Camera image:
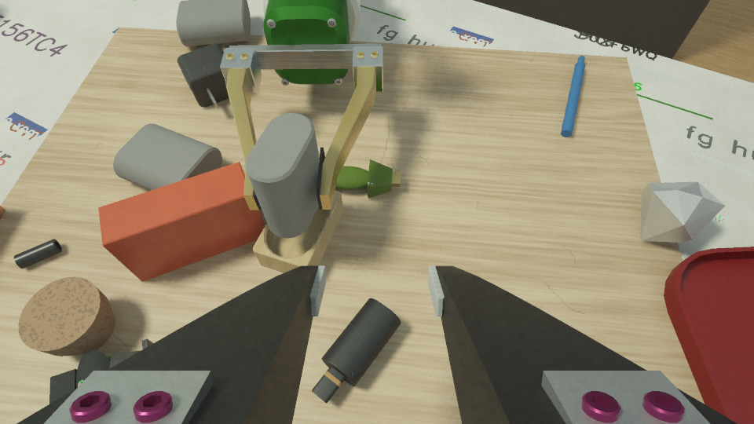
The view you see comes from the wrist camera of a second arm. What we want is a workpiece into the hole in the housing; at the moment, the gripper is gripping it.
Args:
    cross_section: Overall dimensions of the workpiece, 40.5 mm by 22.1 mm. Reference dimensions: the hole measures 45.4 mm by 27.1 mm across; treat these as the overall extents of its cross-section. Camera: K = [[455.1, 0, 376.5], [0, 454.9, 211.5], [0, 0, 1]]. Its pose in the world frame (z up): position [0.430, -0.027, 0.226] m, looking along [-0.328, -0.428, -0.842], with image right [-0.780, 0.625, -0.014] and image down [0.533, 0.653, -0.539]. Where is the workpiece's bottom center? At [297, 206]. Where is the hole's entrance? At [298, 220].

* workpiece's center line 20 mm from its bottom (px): [291, 184]
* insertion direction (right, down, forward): [0.01, 0.54, 0.84]
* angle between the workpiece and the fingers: 90.3°
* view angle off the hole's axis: 33.2°
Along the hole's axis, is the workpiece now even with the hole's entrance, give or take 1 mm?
no
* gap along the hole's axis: 10.2 mm
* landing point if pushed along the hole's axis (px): [300, 216]
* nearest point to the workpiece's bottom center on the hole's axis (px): [295, 209]
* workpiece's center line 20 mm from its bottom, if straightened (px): [290, 183]
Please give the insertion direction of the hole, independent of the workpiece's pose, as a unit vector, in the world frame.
[0.00, 0.00, -1.00]
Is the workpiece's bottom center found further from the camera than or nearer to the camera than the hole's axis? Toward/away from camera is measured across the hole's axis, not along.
further
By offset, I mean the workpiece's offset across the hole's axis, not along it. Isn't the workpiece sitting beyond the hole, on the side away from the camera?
Yes
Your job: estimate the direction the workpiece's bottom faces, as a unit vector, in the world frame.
[0.01, -0.01, -1.00]
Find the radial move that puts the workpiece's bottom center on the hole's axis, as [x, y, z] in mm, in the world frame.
[2.0, 1.2, 0.0]
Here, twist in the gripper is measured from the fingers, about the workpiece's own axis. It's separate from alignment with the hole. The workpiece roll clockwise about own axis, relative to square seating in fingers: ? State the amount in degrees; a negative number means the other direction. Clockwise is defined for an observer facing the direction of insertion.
18.9
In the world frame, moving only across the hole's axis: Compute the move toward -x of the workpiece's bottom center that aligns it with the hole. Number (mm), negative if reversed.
-2.0
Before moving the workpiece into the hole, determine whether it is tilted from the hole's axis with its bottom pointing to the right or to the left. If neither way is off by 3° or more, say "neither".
neither
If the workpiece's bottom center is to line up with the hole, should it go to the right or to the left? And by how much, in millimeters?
1.4 mm left
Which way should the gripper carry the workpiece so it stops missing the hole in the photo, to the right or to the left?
It should carry it to the left.
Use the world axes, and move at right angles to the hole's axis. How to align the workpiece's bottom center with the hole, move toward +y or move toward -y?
+y
